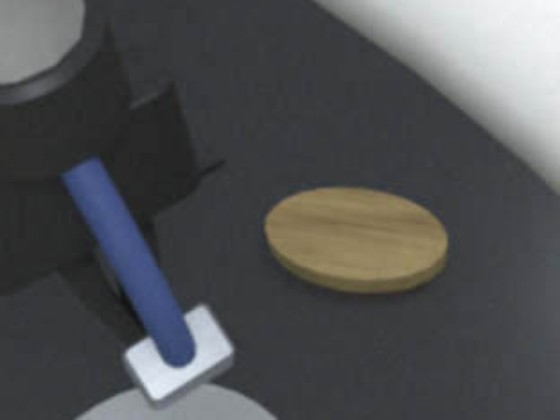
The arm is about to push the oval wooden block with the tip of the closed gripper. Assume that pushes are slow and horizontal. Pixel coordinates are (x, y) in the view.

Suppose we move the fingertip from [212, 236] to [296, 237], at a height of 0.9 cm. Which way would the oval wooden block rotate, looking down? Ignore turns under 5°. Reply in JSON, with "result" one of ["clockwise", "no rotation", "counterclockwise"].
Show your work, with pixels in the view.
In the view, it goes mostly right.
The center of mass is at [356, 238].
The push's line passes through the center of mass.
Pushing right, through the center of mass, slides it with almost no turn.
Answer: {"result": "no rotation"}
